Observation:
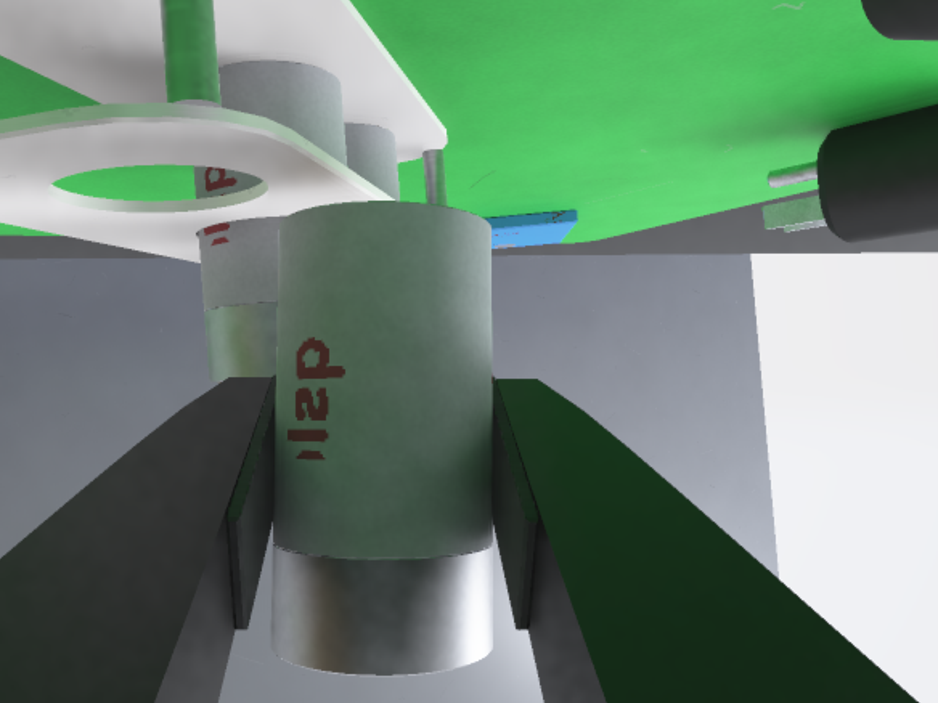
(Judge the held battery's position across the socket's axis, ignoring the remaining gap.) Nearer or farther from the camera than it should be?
nearer
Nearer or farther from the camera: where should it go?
farther
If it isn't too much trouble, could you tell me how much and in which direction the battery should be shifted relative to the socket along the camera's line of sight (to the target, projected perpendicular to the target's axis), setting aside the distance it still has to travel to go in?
7.1 mm away from the camera
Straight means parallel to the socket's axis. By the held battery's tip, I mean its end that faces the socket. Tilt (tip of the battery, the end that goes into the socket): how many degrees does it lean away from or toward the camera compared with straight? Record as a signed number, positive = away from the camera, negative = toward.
4°
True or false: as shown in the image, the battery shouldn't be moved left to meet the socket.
False
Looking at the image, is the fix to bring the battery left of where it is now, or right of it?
The fix is to bring it left.
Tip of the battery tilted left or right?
Right
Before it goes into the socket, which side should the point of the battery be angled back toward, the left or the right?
It should be angled back toward the left.
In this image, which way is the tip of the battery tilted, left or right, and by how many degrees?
Right, 5 degrees
